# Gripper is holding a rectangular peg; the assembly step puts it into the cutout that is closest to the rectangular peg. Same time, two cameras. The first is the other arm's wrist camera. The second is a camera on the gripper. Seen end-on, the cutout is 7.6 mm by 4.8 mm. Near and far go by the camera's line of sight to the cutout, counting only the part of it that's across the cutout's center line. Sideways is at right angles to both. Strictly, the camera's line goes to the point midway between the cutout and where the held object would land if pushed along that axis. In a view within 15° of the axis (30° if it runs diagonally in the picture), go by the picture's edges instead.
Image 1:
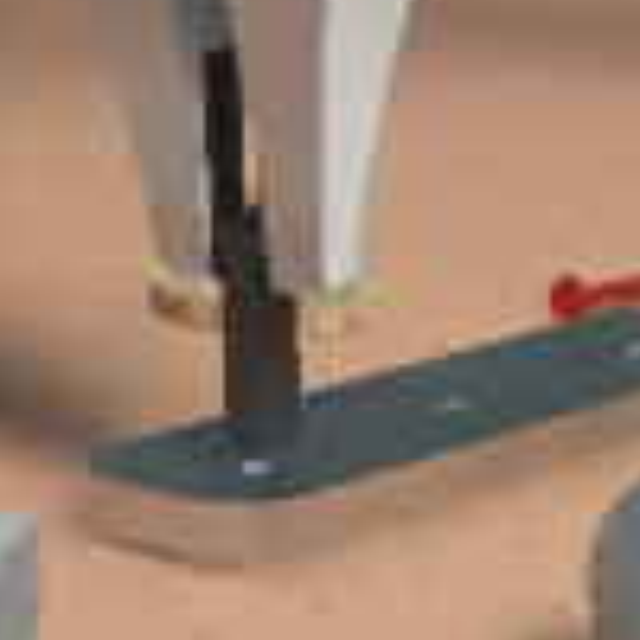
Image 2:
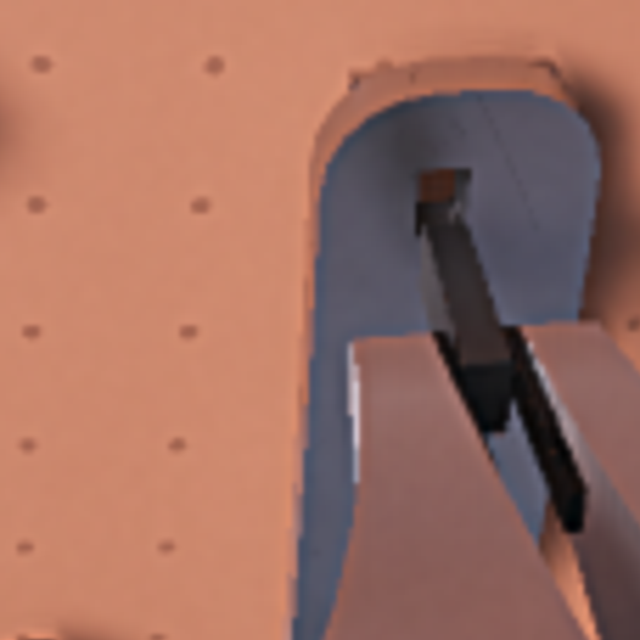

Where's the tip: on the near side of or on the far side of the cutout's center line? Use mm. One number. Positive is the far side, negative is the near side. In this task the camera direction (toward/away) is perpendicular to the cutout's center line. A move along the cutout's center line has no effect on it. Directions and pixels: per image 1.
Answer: 4
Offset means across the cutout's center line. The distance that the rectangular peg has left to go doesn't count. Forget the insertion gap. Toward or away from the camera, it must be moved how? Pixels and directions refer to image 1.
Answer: Toward the camera
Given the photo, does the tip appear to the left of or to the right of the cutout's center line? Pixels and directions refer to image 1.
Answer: right
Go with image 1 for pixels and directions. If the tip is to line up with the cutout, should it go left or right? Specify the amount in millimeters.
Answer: 3 mm left
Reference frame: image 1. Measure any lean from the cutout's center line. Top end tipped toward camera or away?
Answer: toward
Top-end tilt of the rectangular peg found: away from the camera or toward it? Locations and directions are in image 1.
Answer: The top end is tilted 10° toward the camera.
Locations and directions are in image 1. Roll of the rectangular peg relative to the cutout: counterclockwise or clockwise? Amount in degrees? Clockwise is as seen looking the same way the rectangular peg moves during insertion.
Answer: 0°
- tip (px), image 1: (263, 442)
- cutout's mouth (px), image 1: (233, 468)
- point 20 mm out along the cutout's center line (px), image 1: (239, 271)
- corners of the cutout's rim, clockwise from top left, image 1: (190, 471), (239, 457), (276, 466), (228, 480)
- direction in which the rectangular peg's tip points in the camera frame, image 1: [0.00, 0.92, 0.40]
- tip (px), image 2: (443, 256)
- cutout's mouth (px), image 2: (442, 203)
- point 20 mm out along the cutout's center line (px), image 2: (490, 344)
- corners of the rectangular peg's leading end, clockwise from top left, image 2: (422, 223), (468, 221), (464, 289), (418, 290)
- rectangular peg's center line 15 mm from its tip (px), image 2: (468, 339)
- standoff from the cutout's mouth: 2 mm
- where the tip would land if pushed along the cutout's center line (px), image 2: (439, 244)
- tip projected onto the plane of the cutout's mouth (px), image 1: (263, 459)
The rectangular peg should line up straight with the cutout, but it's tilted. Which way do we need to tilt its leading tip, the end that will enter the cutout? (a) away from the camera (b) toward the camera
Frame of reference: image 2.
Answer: b
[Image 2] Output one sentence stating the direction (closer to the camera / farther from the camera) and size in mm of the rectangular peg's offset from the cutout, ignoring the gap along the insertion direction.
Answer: The rectangular peg is 5 mm farther from the camera.
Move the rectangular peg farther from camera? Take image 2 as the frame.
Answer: No
